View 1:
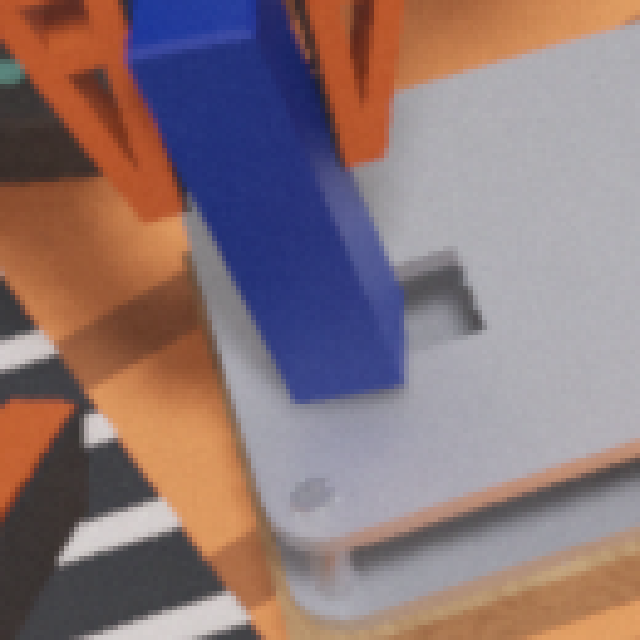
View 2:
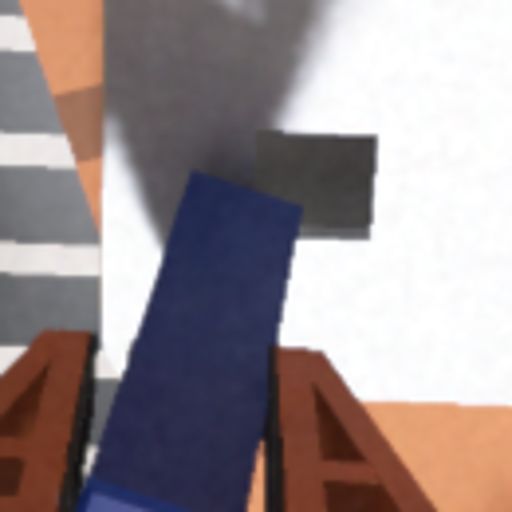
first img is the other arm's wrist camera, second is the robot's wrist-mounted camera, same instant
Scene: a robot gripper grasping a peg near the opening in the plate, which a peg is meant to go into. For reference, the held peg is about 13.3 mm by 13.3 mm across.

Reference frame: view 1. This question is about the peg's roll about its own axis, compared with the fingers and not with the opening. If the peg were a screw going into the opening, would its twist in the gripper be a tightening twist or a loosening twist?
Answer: It would be a tightening twist of 12.9 degrees.
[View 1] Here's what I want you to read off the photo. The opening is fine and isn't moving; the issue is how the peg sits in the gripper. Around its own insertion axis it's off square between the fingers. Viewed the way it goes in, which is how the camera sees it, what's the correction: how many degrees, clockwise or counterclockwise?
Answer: 12.9 degrees counterclockwise
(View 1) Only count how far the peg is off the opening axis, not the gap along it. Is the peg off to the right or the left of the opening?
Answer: It's off to the left.
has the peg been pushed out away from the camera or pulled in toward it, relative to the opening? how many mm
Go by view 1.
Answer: pulled in toward the camera, 6.5 mm
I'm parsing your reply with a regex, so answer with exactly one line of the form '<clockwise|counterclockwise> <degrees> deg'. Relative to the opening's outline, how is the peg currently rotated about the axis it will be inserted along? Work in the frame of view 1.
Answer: clockwise 14.7 deg
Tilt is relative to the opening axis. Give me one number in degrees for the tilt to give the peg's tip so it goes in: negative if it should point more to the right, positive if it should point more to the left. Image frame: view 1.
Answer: +6.9°
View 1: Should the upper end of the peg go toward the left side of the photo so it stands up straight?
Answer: No
